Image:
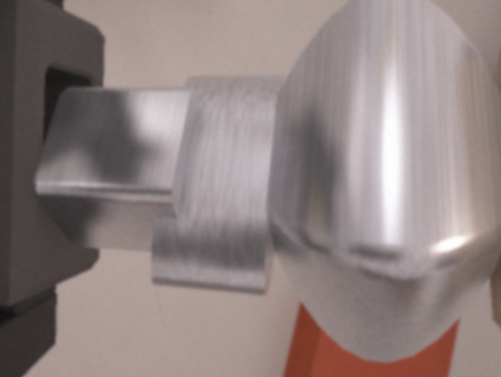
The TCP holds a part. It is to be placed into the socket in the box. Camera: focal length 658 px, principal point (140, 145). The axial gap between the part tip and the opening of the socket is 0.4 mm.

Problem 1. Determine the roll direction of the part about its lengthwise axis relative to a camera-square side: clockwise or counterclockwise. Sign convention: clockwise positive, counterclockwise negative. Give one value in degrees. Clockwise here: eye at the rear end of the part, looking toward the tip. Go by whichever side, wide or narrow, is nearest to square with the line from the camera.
30

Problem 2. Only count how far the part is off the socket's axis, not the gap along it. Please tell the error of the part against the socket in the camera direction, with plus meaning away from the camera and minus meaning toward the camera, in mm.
-2.0 mm

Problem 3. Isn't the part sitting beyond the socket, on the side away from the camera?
No

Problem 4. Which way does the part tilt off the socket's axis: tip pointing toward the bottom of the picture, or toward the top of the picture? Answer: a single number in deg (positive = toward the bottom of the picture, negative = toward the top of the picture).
0

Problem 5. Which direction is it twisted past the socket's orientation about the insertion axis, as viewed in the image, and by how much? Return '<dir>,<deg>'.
clockwise,32

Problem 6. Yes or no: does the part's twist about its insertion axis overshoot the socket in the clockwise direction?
Yes

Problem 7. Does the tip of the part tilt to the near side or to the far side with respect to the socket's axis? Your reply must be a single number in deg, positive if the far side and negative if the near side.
1

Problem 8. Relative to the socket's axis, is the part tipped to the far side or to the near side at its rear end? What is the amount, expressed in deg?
1° to the near side

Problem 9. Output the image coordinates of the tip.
(68, 168)

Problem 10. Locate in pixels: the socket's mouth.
(72, 134)

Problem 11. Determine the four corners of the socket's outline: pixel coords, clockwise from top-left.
(46, 64), (96, 78), (93, 193), (43, 201)

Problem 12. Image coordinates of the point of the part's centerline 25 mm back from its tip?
(236, 174)

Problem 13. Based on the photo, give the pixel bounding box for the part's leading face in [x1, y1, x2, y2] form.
[29, 85, 100, 246]

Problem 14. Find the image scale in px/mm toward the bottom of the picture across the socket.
6.6

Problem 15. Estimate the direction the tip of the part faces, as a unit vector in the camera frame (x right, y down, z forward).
[-0.95, -0.02, 0.32]

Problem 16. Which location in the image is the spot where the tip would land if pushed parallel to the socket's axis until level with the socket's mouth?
(66, 168)
